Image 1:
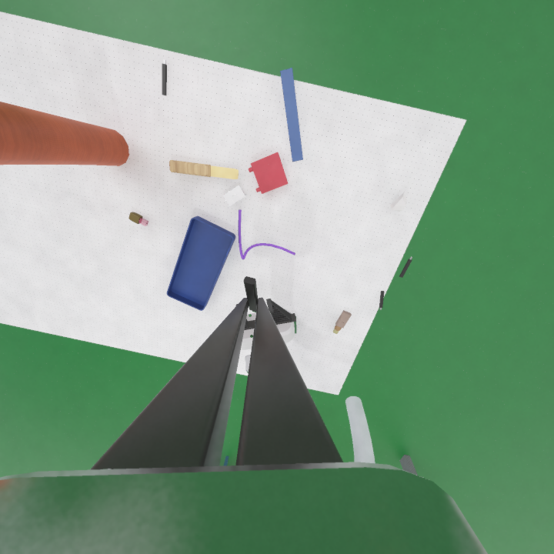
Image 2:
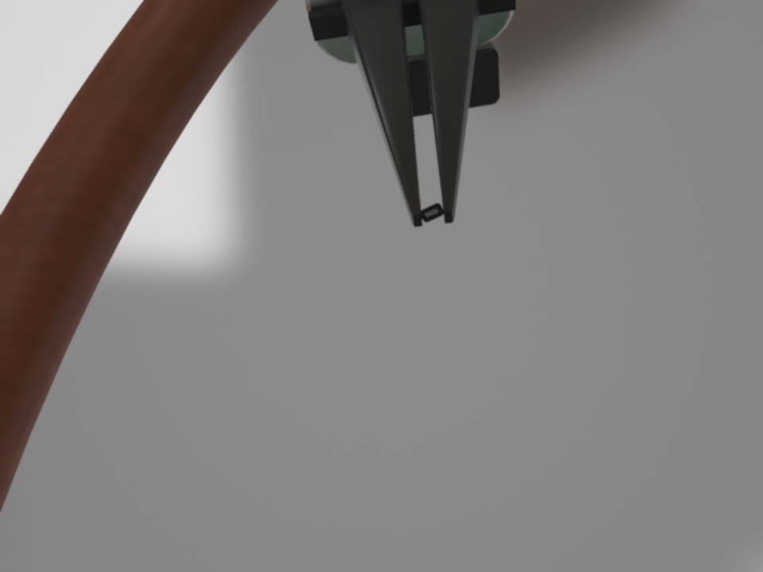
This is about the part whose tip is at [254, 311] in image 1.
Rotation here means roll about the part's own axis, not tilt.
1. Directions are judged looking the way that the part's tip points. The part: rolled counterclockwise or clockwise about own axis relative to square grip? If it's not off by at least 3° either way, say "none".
Clockwise

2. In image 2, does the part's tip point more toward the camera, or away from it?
Toward

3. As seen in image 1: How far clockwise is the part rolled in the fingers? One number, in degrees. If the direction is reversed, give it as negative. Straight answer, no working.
+17

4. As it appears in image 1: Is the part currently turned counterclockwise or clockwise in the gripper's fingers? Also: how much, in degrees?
Clockwise, 17°

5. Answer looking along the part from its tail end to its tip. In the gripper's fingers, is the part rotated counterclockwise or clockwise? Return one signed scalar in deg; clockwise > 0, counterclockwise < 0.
+17
